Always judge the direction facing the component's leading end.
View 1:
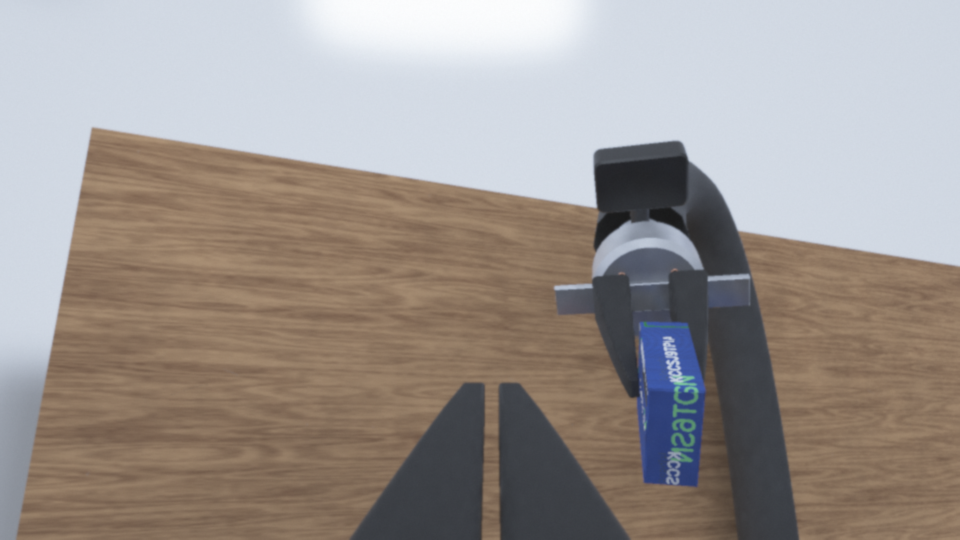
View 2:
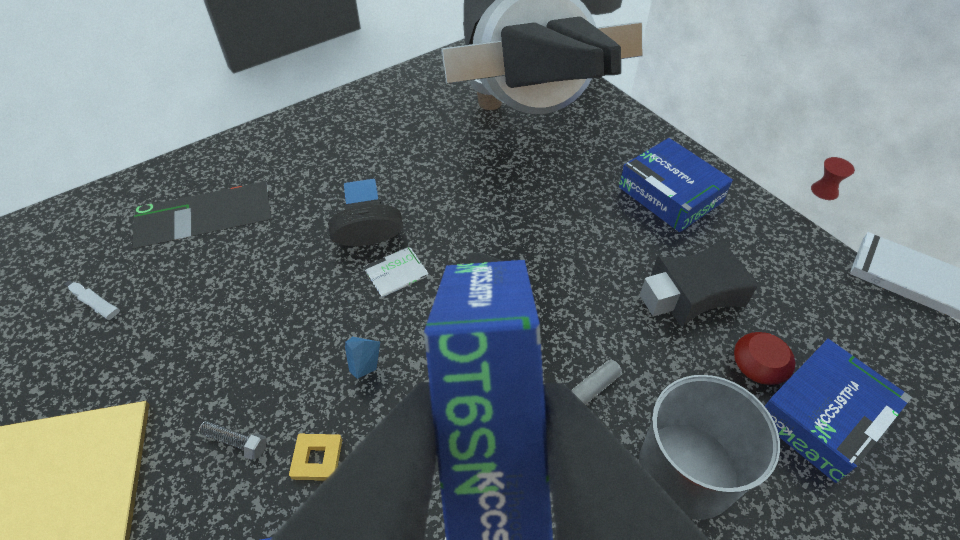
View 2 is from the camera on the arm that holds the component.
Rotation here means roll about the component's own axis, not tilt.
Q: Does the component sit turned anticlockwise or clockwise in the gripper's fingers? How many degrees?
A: 5° clockwise
